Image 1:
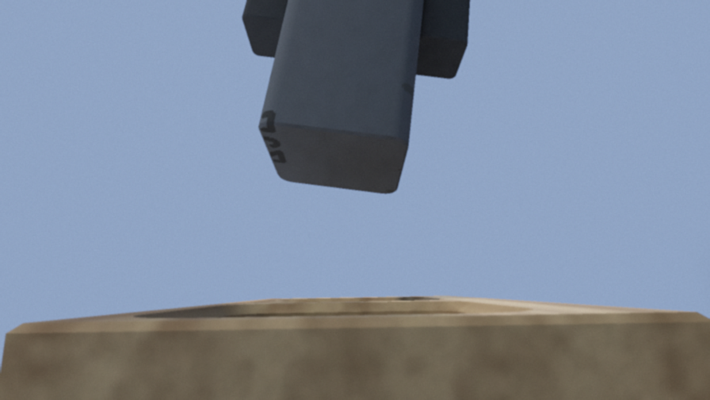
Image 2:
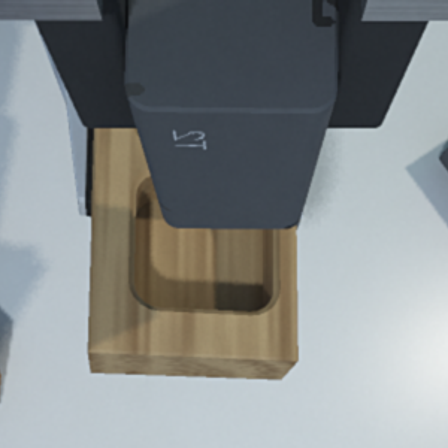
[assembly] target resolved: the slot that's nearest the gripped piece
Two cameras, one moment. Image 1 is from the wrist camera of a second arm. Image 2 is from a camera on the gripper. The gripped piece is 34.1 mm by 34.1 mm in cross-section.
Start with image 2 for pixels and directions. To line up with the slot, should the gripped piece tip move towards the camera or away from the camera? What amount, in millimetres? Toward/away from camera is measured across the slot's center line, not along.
6.6 mm towards
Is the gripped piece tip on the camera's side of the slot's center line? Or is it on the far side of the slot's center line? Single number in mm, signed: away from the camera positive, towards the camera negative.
6.6
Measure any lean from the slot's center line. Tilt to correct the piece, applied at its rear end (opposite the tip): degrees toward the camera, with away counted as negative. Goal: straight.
-10°
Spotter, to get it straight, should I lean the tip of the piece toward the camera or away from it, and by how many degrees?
Toward the camera, 10°
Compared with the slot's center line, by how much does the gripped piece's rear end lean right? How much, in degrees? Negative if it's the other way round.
-6
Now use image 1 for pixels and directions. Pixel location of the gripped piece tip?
(334, 164)
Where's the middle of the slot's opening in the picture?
(347, 299)
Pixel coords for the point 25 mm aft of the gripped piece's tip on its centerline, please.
(348, 80)
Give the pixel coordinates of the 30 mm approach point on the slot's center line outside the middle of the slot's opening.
(346, 182)
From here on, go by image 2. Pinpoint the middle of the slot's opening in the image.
(205, 240)
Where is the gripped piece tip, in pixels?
(232, 160)
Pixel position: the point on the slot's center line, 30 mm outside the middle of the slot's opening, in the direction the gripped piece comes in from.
(219, 189)
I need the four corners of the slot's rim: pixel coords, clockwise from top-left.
(136, 169), (273, 180), (274, 311), (133, 303)
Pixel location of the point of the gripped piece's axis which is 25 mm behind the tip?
(232, 113)
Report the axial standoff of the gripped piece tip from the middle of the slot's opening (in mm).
33.4
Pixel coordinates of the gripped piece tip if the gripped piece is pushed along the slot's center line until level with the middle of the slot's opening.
(215, 220)
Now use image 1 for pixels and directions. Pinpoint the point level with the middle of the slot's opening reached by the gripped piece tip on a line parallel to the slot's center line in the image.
(335, 300)
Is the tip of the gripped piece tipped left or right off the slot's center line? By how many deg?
9° left
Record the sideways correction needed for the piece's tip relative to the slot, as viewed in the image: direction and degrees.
Right, 9°
